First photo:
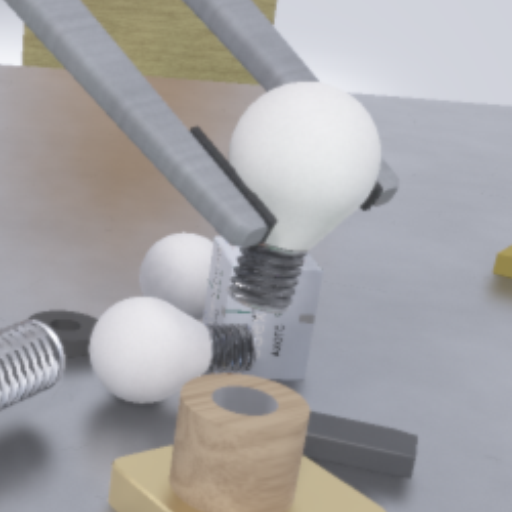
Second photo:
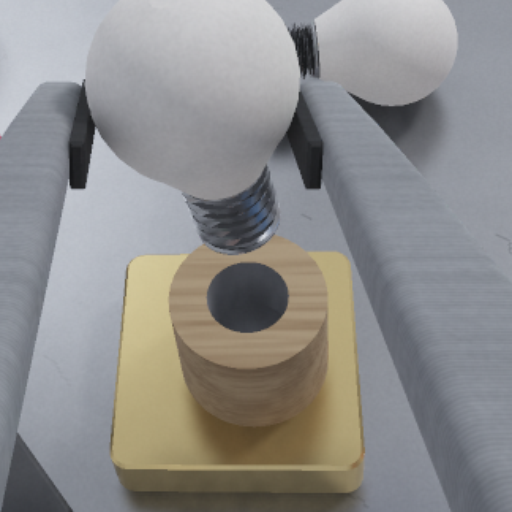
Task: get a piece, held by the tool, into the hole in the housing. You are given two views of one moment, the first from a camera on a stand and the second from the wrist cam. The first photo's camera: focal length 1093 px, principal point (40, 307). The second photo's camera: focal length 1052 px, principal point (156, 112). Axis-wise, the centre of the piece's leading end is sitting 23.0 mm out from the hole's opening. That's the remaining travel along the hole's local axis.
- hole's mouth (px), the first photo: (244, 400)
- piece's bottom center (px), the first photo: (257, 301)
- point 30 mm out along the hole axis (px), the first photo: (264, 270)
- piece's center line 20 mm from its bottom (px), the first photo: (286, 211)
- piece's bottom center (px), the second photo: (239, 222)
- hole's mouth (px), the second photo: (247, 296)
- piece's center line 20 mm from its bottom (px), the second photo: (210, 136)
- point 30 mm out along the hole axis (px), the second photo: (236, 191)
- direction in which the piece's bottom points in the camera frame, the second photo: [0.26, 0.70, 0.67]
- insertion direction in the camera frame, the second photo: [0.12, 0.67, 0.74]
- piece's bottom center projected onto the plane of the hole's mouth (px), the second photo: (247, 300)
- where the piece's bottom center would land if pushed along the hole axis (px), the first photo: (242, 399)
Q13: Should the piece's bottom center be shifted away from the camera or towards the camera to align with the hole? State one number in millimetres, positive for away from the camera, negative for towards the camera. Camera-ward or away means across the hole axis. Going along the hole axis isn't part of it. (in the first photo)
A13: 0
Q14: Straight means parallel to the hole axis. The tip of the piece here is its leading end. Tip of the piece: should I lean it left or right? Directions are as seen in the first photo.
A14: Right.
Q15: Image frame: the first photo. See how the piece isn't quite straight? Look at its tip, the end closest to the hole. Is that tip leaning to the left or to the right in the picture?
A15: Left
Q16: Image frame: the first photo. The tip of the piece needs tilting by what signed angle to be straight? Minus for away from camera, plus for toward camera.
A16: -3.3°
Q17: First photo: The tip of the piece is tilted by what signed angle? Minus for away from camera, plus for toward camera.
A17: +3.3°
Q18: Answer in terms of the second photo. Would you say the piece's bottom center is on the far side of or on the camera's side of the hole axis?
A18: camera's side
